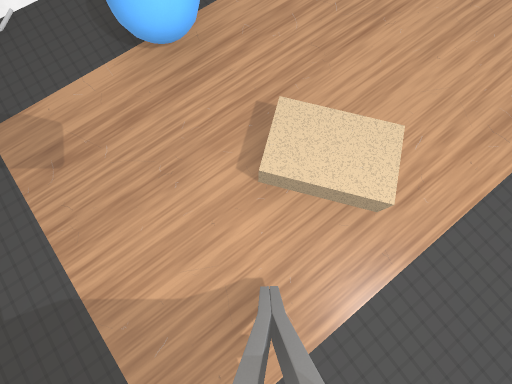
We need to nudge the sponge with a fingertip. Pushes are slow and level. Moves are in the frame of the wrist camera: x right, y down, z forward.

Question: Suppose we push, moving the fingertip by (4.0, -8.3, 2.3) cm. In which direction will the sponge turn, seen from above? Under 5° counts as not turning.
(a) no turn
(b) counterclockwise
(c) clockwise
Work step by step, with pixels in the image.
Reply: The push goes from (269, 299) to (322, 173).
In the image, it goes mostly up.
The center of mass is at (328, 154).
The push's line passes through the center of mass.
Pushing up, through the center of mass, slides it with almost no turn.
Answer: a

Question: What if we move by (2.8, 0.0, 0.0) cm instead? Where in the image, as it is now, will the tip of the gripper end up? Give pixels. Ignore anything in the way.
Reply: (311, 299)

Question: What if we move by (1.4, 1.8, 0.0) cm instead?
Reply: (290, 326)
